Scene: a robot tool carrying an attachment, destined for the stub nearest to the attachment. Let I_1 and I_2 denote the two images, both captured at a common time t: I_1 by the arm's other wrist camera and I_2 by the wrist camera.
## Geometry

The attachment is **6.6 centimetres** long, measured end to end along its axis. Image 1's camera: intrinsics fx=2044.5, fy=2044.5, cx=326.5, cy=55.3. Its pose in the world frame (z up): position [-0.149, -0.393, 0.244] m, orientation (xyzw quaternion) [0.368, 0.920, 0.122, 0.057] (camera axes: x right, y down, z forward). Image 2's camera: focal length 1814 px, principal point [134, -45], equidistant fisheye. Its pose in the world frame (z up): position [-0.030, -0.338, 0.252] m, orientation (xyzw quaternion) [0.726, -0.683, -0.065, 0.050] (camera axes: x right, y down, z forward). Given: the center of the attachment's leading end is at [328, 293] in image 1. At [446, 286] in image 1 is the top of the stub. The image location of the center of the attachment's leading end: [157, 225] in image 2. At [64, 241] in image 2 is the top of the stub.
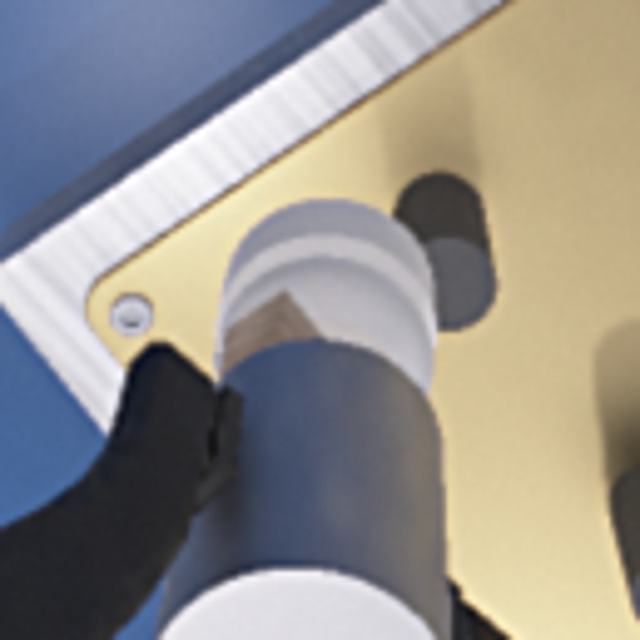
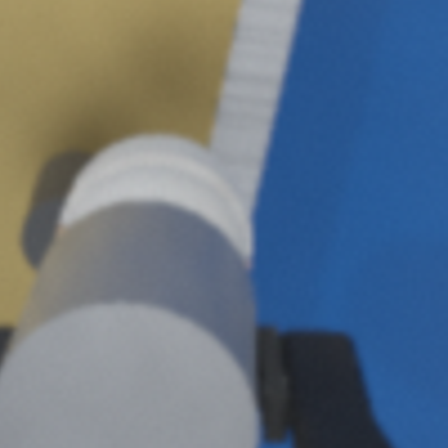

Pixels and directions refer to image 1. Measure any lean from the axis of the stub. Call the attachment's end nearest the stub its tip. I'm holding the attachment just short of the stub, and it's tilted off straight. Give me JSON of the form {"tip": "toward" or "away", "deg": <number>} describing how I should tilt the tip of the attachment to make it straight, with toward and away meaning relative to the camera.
{"tip": "away", "deg": 3}
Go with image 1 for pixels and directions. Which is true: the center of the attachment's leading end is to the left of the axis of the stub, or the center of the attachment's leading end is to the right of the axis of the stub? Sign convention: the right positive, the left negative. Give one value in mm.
-12
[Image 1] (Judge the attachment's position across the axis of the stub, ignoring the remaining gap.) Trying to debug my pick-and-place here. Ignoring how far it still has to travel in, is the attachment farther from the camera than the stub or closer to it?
Closer
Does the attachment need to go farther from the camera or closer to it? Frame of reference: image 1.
Farther from the camera, by 4 mm.
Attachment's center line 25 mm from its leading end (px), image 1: [320, 416]
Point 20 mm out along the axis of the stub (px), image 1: [455, 364]
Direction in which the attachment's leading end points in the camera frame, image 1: [0.03, -0.32, 0.95]
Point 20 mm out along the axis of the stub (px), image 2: [52, 297]
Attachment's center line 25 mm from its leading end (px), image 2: [146, 287]
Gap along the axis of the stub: 11 mm
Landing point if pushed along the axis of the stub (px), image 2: [159, 196]
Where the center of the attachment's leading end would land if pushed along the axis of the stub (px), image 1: [330, 253]
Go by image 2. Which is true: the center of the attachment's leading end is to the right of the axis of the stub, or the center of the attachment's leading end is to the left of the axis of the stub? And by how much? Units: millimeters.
11 mm right
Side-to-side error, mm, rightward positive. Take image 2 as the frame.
11 mm
